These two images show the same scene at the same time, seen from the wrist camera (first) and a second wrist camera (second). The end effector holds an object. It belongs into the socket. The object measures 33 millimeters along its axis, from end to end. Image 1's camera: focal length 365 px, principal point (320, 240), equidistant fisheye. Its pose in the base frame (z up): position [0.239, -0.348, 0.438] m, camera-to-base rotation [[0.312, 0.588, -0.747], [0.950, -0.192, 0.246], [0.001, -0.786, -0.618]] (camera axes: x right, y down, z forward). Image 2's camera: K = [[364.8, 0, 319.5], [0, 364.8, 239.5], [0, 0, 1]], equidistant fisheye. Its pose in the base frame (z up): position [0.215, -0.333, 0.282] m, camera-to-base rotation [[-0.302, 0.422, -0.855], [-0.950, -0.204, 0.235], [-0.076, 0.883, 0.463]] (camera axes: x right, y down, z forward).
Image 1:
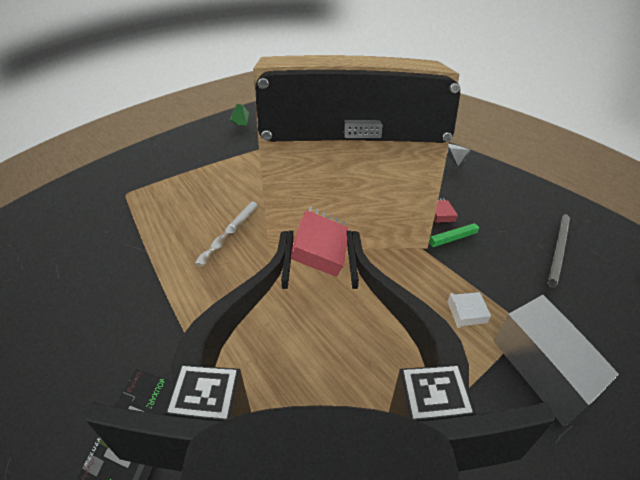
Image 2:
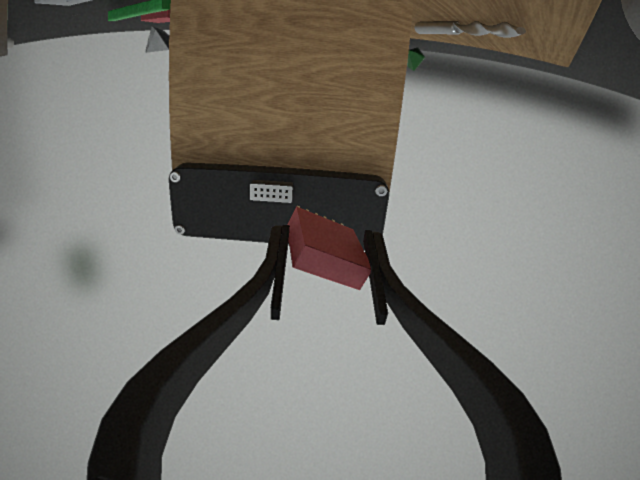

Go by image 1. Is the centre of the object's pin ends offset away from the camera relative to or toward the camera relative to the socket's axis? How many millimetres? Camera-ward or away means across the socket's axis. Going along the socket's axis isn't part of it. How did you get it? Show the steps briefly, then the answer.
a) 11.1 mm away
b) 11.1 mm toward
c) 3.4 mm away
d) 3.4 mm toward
Image 1: tip at (325, 216), socket at (363, 130)
Image 2: tip at (317, 220), socket at (270, 193)
Let g be the gap along the axis, d the offset away from image 1's camera, and s the offset to the right in image 1
s ≈ -30.4 mm
In image 1 it looks 32.4 mm out along the axis: 0.39 g + 0.91 d + 0.15 s = 32.4
In image 2 it looks 2.2 mm out along the axis: 0.38 g - 0.77 d + 0.51 s = 2.2
Solving: g = 69.0 mm, d = 11.1 mm
Answer: a

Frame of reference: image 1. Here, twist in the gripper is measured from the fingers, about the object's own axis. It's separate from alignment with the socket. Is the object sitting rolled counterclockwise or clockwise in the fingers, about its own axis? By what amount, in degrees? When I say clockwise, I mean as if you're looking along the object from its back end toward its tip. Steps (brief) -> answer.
Across its tip, its midline runs from (308, 209) to (343, 223)
Square in the fingers, that would run from (307, 215) to (344, 218)
So it's rolled about 22° clockwise
Answer: Clockwise, 22°

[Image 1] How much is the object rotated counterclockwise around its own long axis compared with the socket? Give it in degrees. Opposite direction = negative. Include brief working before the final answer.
Across its tip, its midline runs from (308, 209) to (343, 223)
Matched to the socket, that would run from (307, 215) to (344, 218)
So it's rolled about 22° clockwise
Answer: -22

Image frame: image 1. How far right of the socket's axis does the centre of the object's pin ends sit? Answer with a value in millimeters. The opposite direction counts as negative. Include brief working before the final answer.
Tip at (325, 216), socket at (363, 130)
Gap along the axis ≈ 70.0 mm
Pushed straight in, it lands at (320, 156)
Its miss has a component of 47.2 px left
Scale that way ≈ 1.56 px/mm
Offset = 47.2 / 1.56 = 30.3 mm
Answer: -30.3

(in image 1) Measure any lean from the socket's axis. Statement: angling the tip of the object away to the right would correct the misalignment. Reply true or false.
false

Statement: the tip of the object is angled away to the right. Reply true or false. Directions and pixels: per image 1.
true

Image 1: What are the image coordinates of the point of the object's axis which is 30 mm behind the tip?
(317, 257)

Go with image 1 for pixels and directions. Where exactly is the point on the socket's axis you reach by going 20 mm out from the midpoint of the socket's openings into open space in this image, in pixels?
(368, 143)

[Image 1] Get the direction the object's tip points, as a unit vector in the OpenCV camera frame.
[0.13, -0.62, 0.77]

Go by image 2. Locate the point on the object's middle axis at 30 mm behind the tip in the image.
(331, 263)

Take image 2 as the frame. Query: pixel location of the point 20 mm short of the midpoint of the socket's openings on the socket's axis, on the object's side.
(265, 207)

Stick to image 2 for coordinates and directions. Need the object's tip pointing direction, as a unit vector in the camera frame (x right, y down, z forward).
[-0.14, -0.46, 0.88]

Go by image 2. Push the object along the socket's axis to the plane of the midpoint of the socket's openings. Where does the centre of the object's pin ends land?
(321, 166)

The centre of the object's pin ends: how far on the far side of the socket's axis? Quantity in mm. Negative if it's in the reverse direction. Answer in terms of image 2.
-22.8

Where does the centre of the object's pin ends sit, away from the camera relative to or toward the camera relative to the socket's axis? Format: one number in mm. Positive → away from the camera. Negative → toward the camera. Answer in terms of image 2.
-22.8
